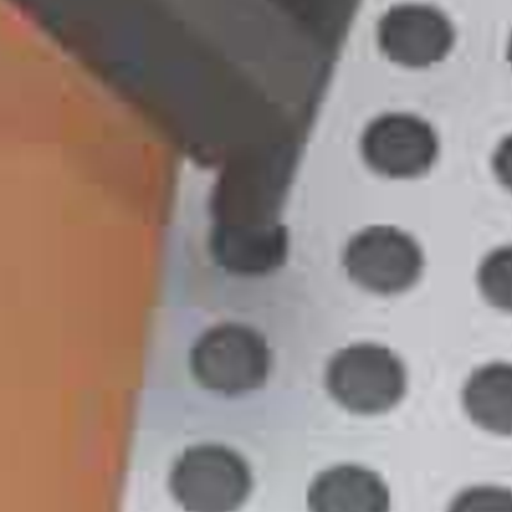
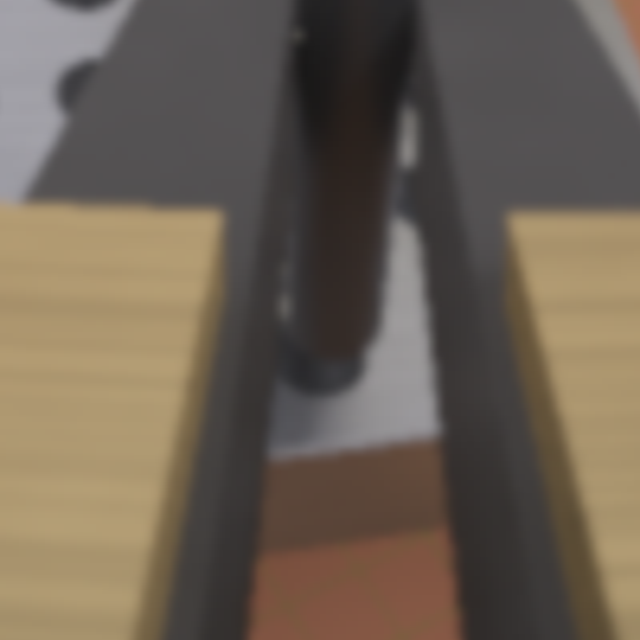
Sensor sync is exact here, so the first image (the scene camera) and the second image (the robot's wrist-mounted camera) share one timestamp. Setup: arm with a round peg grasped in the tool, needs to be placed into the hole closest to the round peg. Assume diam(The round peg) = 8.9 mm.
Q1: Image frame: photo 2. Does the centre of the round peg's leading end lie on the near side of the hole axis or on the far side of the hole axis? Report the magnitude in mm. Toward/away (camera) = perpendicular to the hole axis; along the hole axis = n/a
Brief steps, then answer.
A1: Photo 2: lower end at (333, 321), hole at (318, 352)
Photo 1: lower end at (244, 206), hole at (249, 241)
Let g be the gap along the axis, d the offset away from photo 2's camera, and s the offset to the right in photo 2
s ≈ 0.3 mm
In photo 2 it looks 3.1 mm out along the axis: 0.51 g + 0.86 d = 3.1
In photo 1 it looks 4.1 mm out along the axis: 0.49 g - 0.5 d - 0.71 s = 4.1
Solving: g = 7.8 mm, d = -1.0 mm
Answer: 1.0 mm to the near side
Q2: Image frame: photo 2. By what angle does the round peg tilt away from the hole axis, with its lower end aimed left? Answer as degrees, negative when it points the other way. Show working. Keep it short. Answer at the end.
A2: Lower end at (333, 321)
30 mm back along its center line: (352, 83)
If it were straight, that would be at (408, 124)
The difference has a component of 67.7 px left
At about 13.21 px/mm, that's 67.7 / 13.21 = 5.1 mm
Its top leans asin(5.1 / 30) = 10° that way, so its lower end points right
Answer: -10
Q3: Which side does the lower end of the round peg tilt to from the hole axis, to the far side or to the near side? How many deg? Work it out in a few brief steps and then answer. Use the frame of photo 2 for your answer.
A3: If it were straight, the round peg would be seen about 32° from end-on
It's seen about 37° from end-on
Its top leans 37 - 32 = 5° to the far side, so its lower end points to the near side
Answer: 5 degrees to the near side
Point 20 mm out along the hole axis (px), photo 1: (255, 156)
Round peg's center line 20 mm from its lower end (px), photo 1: (279, 109)
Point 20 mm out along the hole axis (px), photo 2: (361, 240)
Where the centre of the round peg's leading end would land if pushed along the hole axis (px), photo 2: (318, 361)
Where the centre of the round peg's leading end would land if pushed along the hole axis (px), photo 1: (241, 238)
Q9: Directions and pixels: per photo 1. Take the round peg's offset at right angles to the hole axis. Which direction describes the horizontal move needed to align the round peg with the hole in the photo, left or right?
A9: Right
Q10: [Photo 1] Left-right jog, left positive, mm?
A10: -1.0 mm
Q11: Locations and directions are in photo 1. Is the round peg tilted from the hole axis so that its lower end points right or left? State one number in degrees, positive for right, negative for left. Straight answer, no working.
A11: -9
